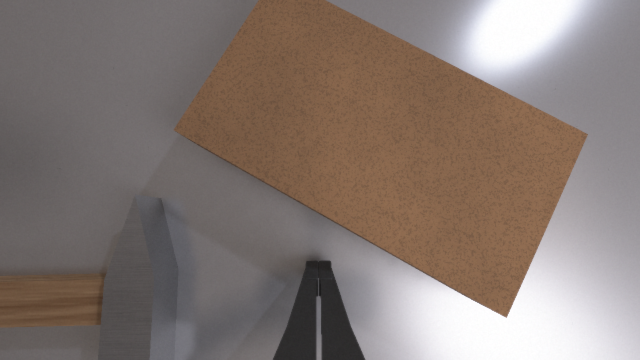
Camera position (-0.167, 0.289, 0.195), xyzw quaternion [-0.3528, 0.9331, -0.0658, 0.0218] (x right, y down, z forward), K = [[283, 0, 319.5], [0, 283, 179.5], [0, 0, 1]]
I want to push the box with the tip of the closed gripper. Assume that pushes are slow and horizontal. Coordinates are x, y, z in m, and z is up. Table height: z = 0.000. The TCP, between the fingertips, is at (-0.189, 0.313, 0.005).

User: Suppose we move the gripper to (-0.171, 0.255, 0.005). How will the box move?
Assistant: It slides along with almost no turn.
